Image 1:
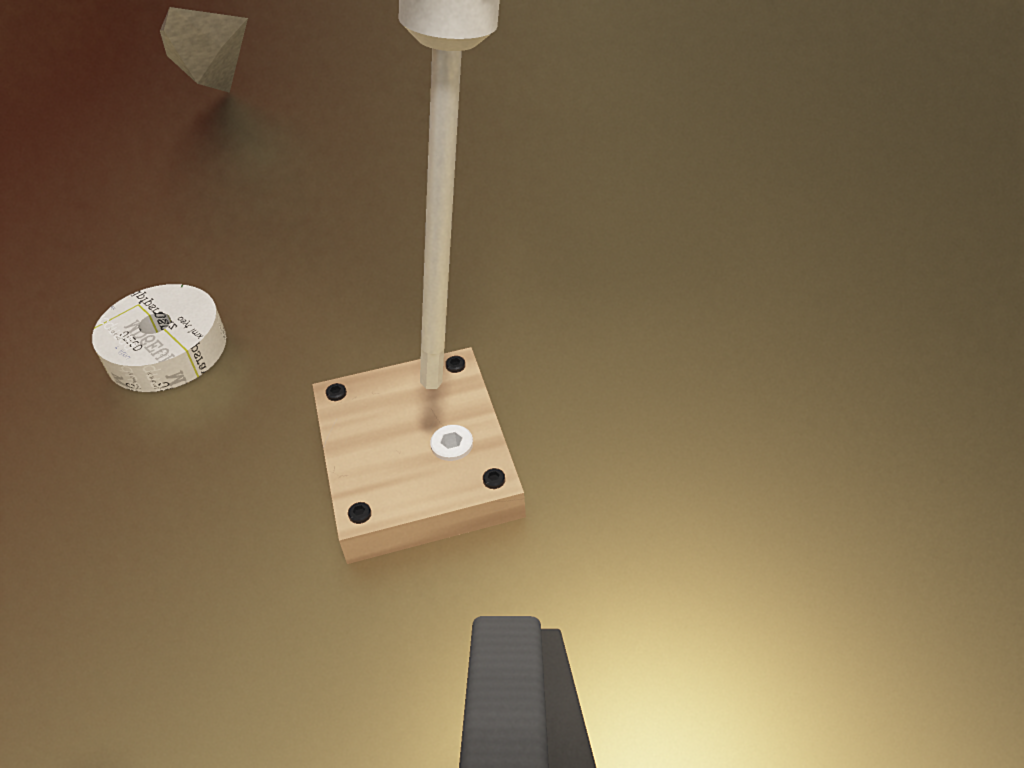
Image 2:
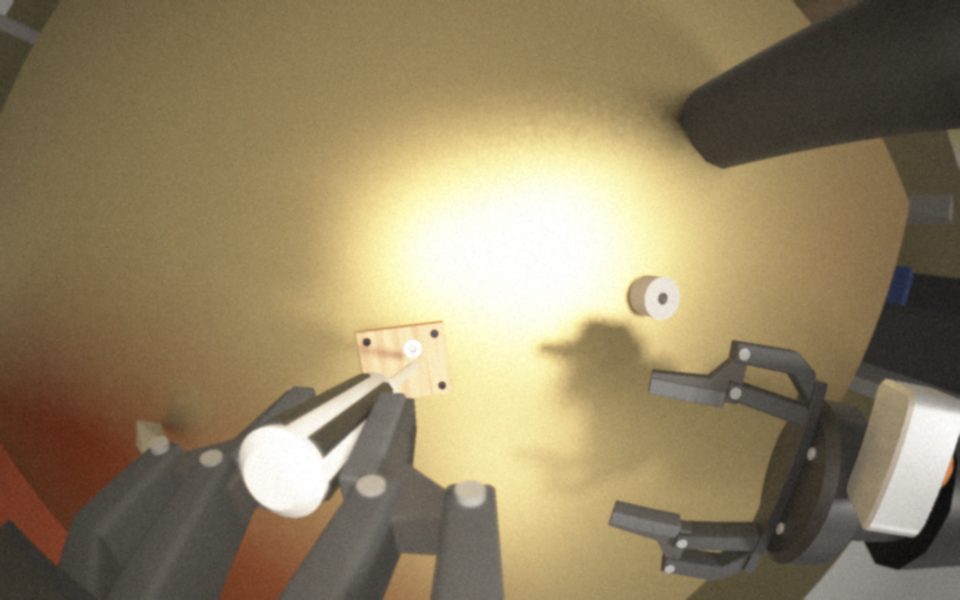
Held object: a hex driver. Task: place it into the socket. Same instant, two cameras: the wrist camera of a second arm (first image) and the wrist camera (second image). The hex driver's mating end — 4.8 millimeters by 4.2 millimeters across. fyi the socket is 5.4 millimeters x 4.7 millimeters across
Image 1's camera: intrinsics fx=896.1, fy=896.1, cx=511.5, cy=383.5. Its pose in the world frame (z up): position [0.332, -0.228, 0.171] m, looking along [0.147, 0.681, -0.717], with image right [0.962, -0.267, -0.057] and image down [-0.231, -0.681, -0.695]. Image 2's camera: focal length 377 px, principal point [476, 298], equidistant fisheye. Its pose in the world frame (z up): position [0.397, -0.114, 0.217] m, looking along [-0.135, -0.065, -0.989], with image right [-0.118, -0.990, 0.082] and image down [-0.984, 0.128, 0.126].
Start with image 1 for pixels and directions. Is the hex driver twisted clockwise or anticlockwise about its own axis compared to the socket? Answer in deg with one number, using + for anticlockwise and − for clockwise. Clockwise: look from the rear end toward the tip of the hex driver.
-7

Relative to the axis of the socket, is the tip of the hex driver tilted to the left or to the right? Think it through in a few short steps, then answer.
Tip at [431, 383]
50 mm back along its center line: [441, 170]
If it were straight, that would be at [396, 185]
The difference has a component of 47.0 px to the right
At about 5.63 px/mm, that's 47.0 / 5.63 = 8.3 mm
Its rear end leans asin(8.3 / 50) = 10° that way, so its tip points to the left
Answer: Left

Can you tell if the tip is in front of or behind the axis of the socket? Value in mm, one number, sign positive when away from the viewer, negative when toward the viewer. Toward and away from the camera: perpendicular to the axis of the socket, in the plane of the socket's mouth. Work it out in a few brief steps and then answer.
Image 1: tip at [431, 383], socket at [451, 439]
Image 2: tip at [414, 364], socket at [412, 348]
Let g be the gap along the axis, d the offset away from image 1's camera, and s the offset to the right in image 1
s ≈ -2.4 mm
In image 1 it looks 12.6 mm out along the axis: 0.66 g + 0.75 d + 0.01 s = 12.6
In image 2 it looks 3.6 mm across the axis (right is positive): -0.94 d - 0.35 s = 3.6
Solving: g = 22.5 mm, d = -2.9 mm
Answer: -2.9

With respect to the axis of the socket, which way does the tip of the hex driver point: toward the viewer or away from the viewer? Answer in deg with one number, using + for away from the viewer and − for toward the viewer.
-5

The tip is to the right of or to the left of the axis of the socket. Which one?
Left

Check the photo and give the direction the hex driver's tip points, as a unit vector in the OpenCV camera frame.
[-0.09, 0.77, 0.64]

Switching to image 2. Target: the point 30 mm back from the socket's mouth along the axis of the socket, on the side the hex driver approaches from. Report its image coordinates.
[407, 364]

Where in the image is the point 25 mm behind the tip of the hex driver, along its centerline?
[405, 372]

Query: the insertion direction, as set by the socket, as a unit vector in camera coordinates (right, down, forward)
[-0.08, -0.13, 0.99]

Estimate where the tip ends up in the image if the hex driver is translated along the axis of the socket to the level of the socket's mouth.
[417, 352]

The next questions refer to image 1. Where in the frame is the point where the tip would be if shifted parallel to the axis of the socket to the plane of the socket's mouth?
[442, 450]

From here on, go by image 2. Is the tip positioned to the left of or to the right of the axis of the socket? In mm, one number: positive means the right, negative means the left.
3.5

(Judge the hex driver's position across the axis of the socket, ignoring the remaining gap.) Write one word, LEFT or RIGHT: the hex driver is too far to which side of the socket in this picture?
RIGHT
